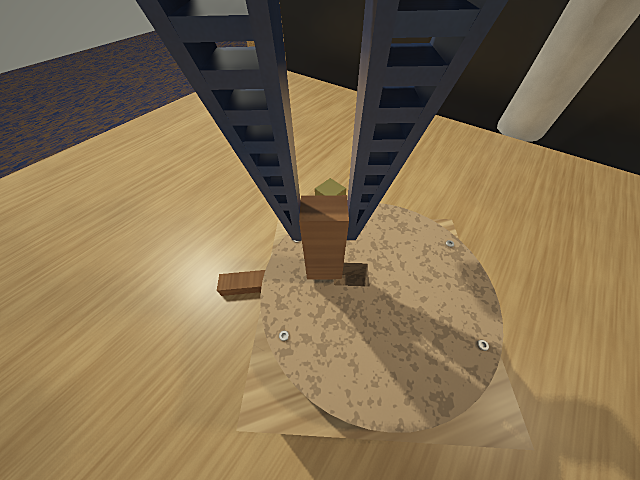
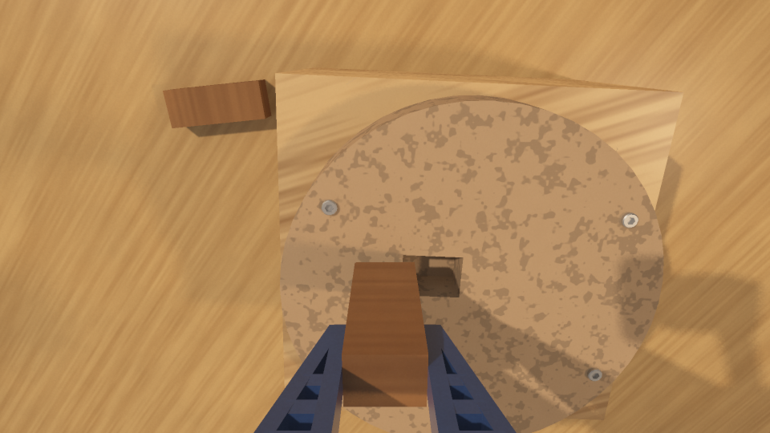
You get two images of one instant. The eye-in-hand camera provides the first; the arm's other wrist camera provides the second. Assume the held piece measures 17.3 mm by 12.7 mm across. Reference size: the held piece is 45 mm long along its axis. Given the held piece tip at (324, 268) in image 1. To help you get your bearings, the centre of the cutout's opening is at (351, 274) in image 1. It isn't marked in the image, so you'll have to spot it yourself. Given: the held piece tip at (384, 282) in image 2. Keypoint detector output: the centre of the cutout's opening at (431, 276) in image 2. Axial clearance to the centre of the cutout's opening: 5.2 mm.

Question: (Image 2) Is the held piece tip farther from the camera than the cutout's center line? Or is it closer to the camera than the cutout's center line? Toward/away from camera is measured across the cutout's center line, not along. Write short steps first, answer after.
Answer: Image 2: tip at (384, 282), cutout at (431, 276)
Image 1: tip at (324, 268), cutout at (351, 274)
Let g be the gap along the axis, d the offset away from image 2's camera, and s the offset to the right in image 2
s ≈ -14.1 mm
In image 2 it looks -1.1 mm out along the axis: 0.45 g + 0.89 d + 0.1 s = -1.1
In image 1 it looks 0.2 mm out along the axis: 0.47 g - 0.83 d + 0.3 s = 0.2
Solving: g = 5.3 mm, d = -2.3 mm
Answer: Closer
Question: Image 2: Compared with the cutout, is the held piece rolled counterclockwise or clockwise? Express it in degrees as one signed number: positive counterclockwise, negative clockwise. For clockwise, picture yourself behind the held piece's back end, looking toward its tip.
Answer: 3
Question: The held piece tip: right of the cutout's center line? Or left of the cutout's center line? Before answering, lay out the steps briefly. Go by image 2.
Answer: Tip at (384, 282), cutout at (431, 276)
Gap along the axis ≈ 5.2 mm
Pushed straight in, it lands at (384, 274)
Its miss has a component of 46.2 px left
Scale that way ≈ 3.28 px/mm
Offset = 46.2 / 3.28 = 14.1 mm
Answer: Left
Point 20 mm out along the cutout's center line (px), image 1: (355, 253)
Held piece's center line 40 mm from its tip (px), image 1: (324, 216)
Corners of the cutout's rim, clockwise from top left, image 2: (403, 255), (463, 257), (458, 297), (400, 295)
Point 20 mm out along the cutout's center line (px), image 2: (438, 310)
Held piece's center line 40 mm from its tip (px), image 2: (385, 367)
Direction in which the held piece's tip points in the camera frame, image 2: [0.00, -0.32, 0.95]
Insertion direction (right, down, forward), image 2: [0.00, -0.32, 0.95]
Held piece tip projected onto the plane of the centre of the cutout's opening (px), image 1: (324, 272)
